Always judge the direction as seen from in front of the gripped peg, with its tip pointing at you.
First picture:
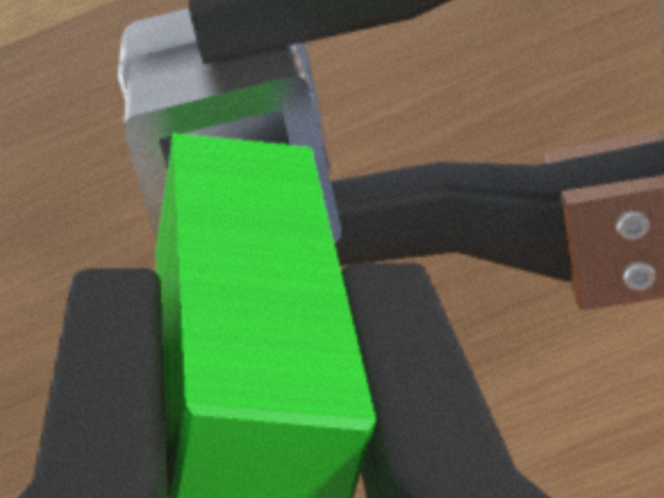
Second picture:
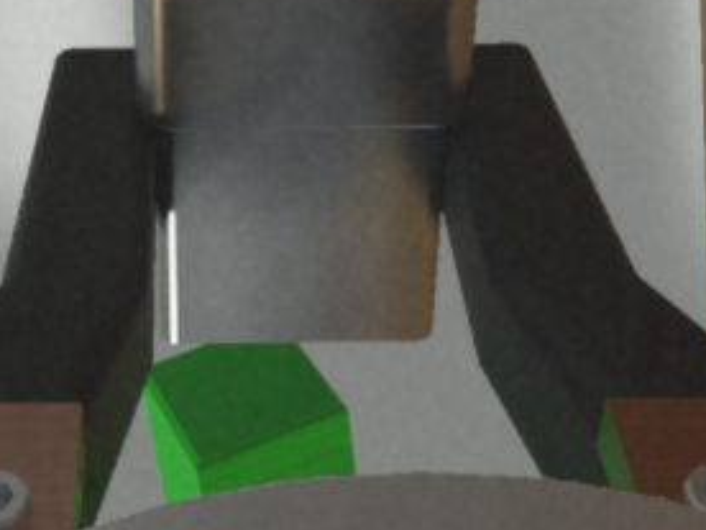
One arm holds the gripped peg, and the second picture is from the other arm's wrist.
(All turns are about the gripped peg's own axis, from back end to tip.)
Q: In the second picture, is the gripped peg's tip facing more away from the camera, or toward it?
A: Toward
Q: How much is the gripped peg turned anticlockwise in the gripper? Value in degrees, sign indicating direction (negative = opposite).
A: 8
